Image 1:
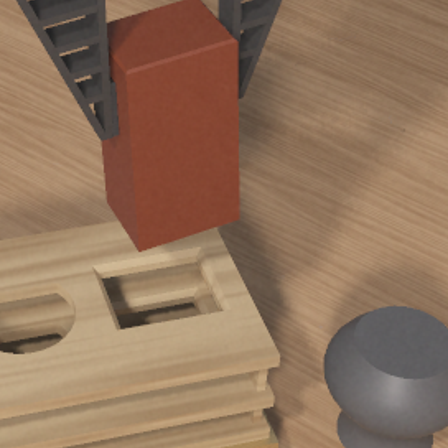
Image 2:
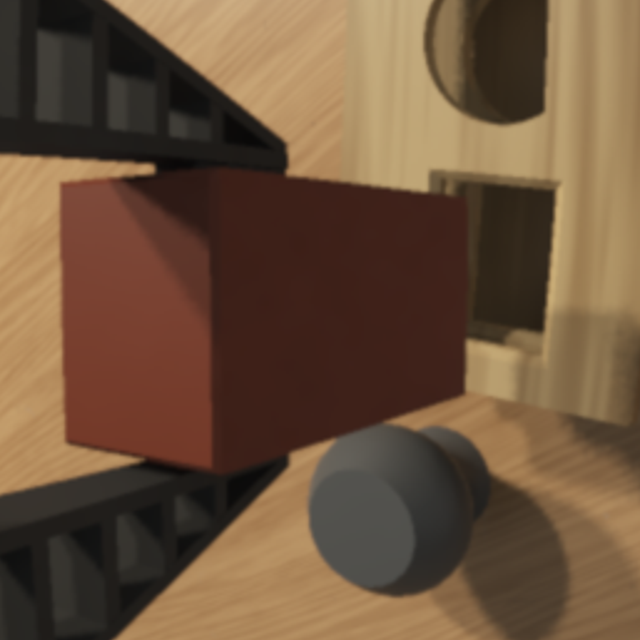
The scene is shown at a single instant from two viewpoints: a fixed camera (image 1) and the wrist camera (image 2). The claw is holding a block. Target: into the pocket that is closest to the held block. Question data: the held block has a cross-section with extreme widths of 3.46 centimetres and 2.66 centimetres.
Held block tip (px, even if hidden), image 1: (172,212)
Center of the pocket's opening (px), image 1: (160,287)
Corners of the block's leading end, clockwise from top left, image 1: (110,204), (202,175), (236,220), (140,251)
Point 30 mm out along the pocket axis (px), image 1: (164,221)
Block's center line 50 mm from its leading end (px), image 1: (165,87)
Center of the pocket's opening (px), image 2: (487,266)
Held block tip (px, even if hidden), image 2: (402,294)
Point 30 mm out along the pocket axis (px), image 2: (422,281)
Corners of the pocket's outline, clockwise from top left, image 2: (436,178), (553,190), (538,358), (426,336)
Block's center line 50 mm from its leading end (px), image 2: (233,309)
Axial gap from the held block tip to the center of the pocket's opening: 34.7 mm
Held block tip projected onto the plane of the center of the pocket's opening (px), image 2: (481,275)
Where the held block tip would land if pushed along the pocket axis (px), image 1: (167,289)
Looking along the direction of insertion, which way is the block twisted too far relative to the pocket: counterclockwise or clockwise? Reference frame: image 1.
counterclockwise
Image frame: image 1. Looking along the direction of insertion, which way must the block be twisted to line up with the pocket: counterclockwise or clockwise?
clockwise
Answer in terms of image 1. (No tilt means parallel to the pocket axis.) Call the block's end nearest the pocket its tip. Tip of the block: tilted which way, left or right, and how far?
5° to the right
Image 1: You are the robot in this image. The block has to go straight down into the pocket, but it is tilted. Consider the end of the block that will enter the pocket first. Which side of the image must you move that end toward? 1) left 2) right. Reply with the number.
1
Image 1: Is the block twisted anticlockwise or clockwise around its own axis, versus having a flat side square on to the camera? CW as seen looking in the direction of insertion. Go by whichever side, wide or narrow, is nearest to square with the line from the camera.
Anticlockwise
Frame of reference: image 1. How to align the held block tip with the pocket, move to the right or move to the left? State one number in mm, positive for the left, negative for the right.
+2.4
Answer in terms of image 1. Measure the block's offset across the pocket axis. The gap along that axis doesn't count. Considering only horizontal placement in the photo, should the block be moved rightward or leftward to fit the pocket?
It should be moved leftward.
